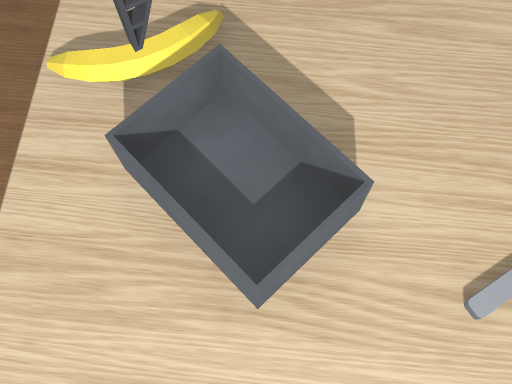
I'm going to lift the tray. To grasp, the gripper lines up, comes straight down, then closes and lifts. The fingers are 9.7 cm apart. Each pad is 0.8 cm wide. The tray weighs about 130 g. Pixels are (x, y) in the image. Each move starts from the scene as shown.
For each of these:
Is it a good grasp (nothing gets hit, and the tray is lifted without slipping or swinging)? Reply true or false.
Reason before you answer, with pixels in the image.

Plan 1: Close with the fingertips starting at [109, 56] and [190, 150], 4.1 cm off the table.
Way in: clear.
The fingers overlap it by 1.5 cm from their tips.
Width at the pads: 0.3 cm
Once gripped, the pads press on it head-on.
Weight: about 130 g
Center of mass: [239, 178], 7.0 cm horizontally from the middle of where it's gripped
The pads can hold that.
Answer: true

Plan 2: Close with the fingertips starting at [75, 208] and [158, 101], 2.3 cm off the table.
Way in: clear.
The fingers overlap it by 3.4 cm from their tips.
They only catch its edge, so the first finger pushes it aside.
Answer: false

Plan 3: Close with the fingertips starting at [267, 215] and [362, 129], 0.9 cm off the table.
Way in: clear.
The fingers overlap it by 4.8 cm from their tips.
Width at the pads: 0.3 cm
Once gripped, the pads press on it head-on.
Weight: about 130 g
Center of mass: [239, 178], 5.8 cm horizontally from the middle of where it's gripped
The pads can hold that.
Answer: true

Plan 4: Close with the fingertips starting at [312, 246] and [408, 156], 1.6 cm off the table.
Way in: a finger hits the tray at [311, 232].
Answer: false

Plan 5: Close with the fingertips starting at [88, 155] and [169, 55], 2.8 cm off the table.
Way in: clear.
Between the pads: nothing. They close 1.1 cm to the side of it.
Answer: false
